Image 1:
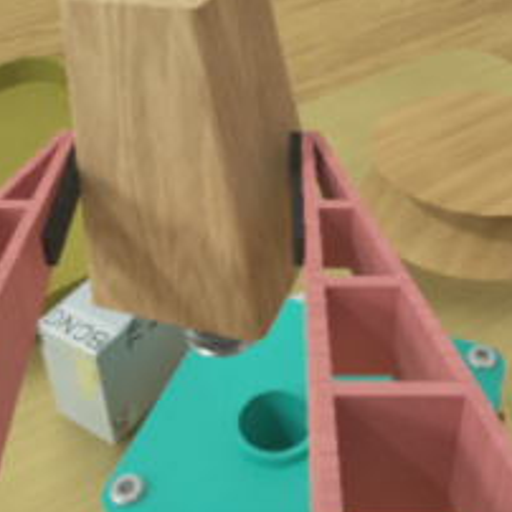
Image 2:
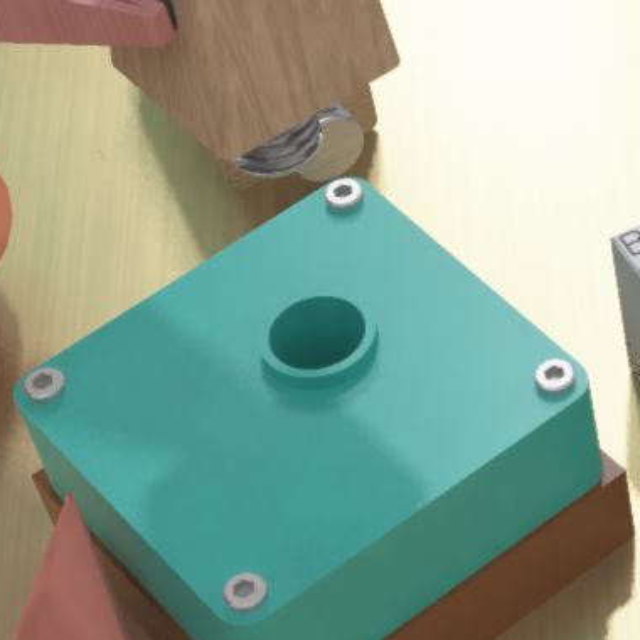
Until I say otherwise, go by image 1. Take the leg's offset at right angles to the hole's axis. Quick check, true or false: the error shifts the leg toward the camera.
True

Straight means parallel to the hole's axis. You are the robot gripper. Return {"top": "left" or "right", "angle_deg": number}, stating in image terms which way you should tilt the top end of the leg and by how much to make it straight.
{"top": "right", "angle_deg": 3}

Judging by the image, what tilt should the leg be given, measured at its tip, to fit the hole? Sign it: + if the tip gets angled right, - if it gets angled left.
-3°

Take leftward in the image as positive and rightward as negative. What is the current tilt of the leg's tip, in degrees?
-3°

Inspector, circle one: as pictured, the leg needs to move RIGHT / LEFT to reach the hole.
Right
